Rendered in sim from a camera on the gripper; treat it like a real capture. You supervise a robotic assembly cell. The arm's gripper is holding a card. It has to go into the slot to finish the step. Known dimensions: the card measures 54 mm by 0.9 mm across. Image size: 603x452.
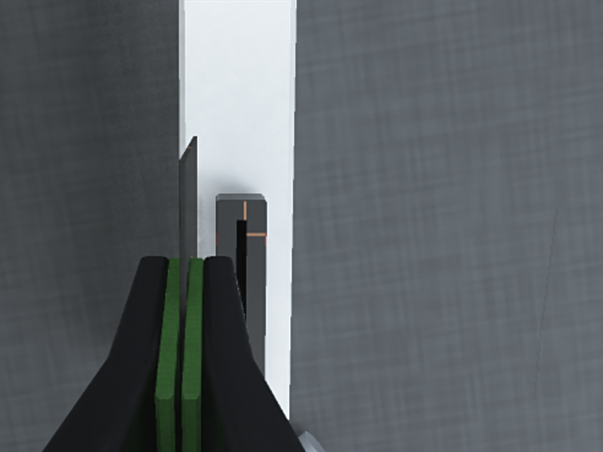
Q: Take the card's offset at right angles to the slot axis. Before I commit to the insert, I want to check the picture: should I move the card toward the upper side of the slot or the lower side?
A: Move it toward the lower side in the picture.

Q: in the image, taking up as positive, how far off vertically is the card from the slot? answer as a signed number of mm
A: +23.6 mm

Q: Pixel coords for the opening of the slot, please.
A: (240, 321)

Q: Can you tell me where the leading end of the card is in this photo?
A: (195, 241)

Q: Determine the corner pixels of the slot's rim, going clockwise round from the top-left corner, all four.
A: (236, 219), (246, 219), (245, 418), (235, 418)

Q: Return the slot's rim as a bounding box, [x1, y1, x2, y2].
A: [235, 219, 246, 418]

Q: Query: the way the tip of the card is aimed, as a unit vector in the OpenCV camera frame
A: [0.00, -0.16, 0.99]

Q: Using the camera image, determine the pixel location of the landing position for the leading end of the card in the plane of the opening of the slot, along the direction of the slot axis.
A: (196, 235)
